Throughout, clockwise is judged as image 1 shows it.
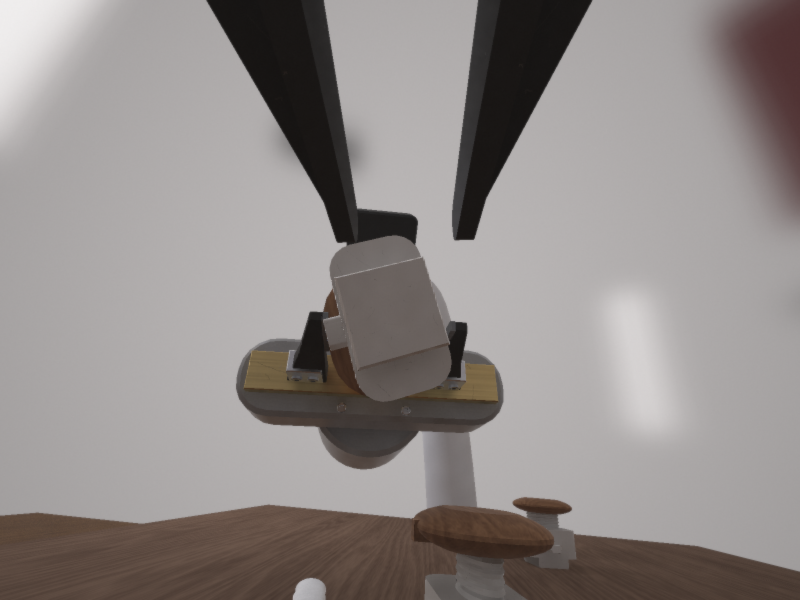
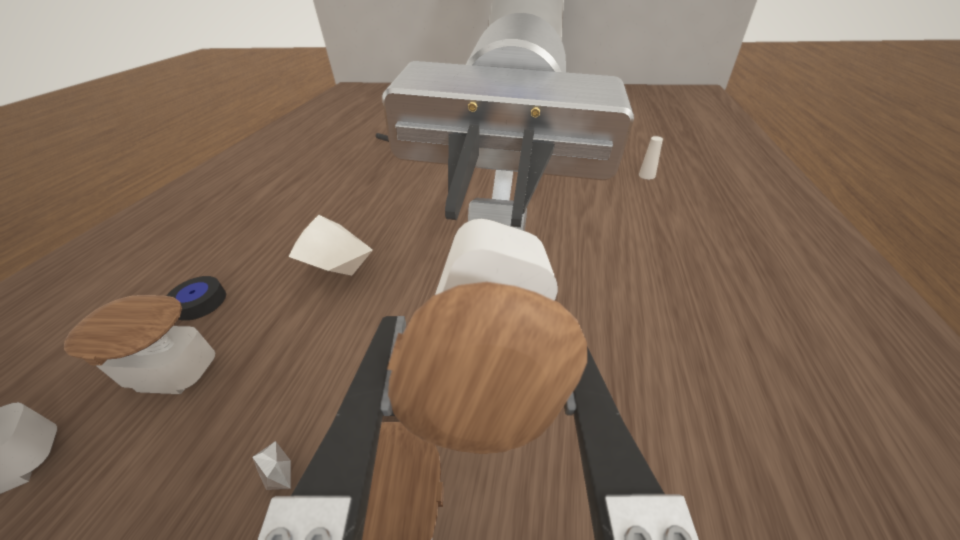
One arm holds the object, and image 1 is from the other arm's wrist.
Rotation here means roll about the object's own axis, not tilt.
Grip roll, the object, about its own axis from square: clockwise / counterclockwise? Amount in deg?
19° counterclockwise
